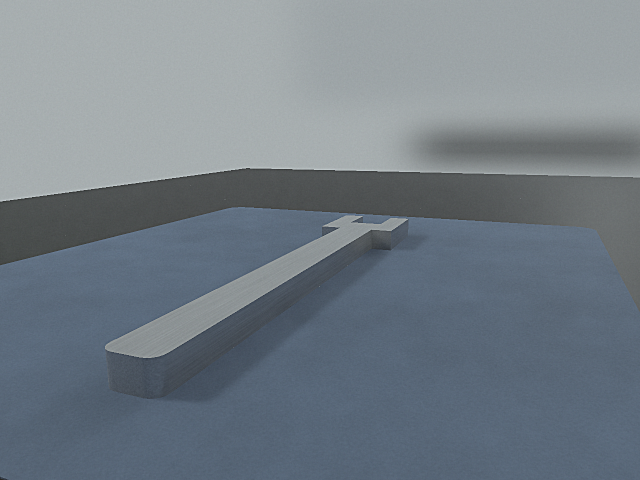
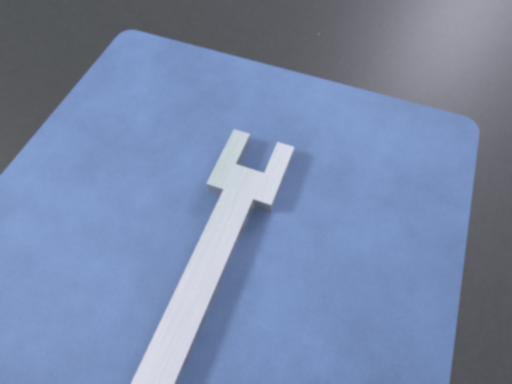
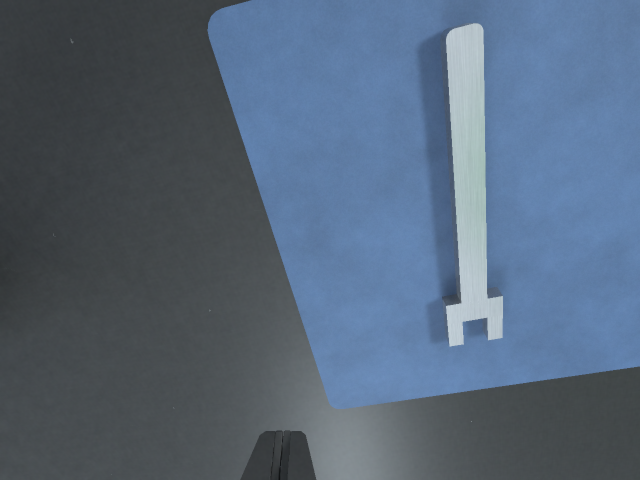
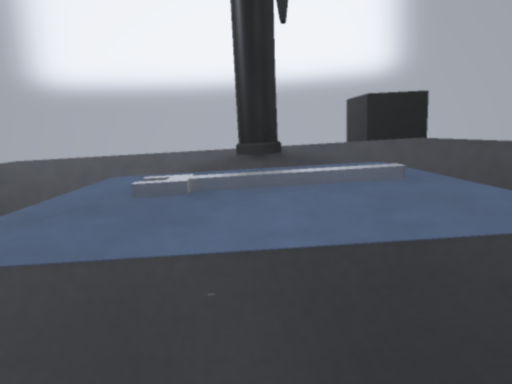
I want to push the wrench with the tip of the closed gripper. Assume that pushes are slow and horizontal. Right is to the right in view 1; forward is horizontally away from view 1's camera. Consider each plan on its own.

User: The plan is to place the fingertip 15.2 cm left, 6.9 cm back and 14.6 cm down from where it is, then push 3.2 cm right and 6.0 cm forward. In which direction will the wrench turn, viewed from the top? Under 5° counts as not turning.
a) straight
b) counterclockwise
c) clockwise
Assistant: a

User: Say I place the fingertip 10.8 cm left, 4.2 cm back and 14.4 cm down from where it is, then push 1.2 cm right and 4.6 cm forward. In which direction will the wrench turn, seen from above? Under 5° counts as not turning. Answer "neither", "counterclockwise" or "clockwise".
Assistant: neither

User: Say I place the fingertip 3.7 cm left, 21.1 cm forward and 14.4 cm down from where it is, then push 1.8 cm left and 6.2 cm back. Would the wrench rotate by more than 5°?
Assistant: No
